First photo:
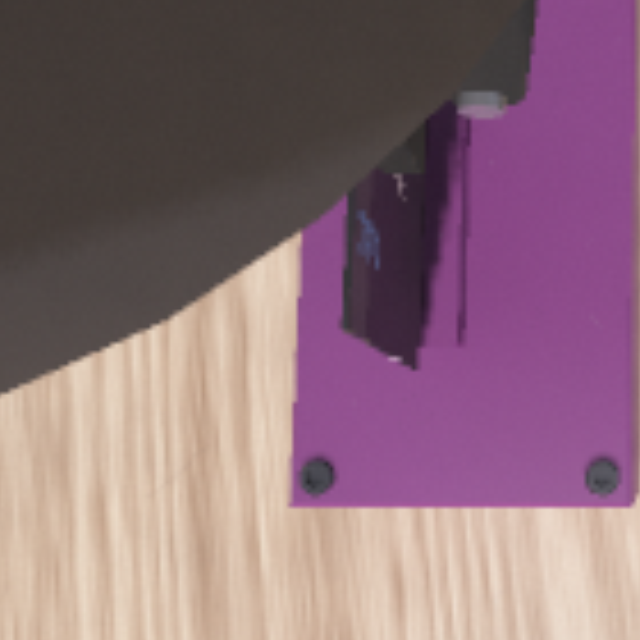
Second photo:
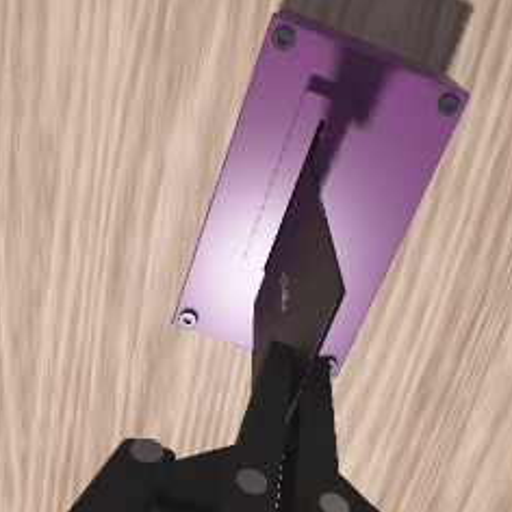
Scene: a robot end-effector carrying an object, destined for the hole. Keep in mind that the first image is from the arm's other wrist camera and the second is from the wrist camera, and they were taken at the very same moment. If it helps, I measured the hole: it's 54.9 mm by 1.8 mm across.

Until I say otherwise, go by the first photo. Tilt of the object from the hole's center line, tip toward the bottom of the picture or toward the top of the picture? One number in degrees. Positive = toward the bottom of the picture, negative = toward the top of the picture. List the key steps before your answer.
Tip at (420, 226)
30 mm back along its center line: (403, 196)
If it were straight, that would be at (382, 201)
The difference has a component of 5.1 px toward the top of the picture
At about 5.98 px/mm, that's 5.1 / 5.98 = 0.9 mm
Its back end leans asin(0.9 / 30) = 2° that way, so its tip points toward the bottom of the picture
Final answer: 2
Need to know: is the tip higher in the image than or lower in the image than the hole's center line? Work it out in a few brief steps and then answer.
Tip at (420, 226), hole at (421, 165)
Gap along the axis ≈ 0.9 mm
Pushed straight in, it lands at (421, 227)
Its miss has a component of 61.8 px toward the bottom of the picture
Scale that way ≈ 5.19 px/mm
Offset = 61.8 / 5.19 = 11.9 mm
Final answer: lower
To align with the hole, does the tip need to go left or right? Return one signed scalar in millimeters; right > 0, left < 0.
-0.5
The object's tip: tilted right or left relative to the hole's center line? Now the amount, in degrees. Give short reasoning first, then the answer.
Tip at (420, 226)
30 mm back along its center line: (403, 196)
If it were straight, that would be at (382, 201)
The difference has a component of 20.9 px right
At about 6.06 px/mm, that's 20.9 / 6.06 = 3.4 mm
Its back end leans asin(3.4 / 30) = 7° that way, so its tip points left
Final answer: 7° left
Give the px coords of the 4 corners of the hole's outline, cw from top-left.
(420, 29), (430, 29), (421, 306), (412, 306)
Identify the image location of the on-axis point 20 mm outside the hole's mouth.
(397, 144)
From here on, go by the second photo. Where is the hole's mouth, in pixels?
(292, 200)
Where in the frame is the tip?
(281, 233)
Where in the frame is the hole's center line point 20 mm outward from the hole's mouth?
(287, 223)
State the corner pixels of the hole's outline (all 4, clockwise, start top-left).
(319, 121), (325, 123), (268, 271), (262, 269)
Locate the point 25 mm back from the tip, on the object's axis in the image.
(283, 267)
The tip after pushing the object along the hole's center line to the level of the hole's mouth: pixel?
(281, 232)
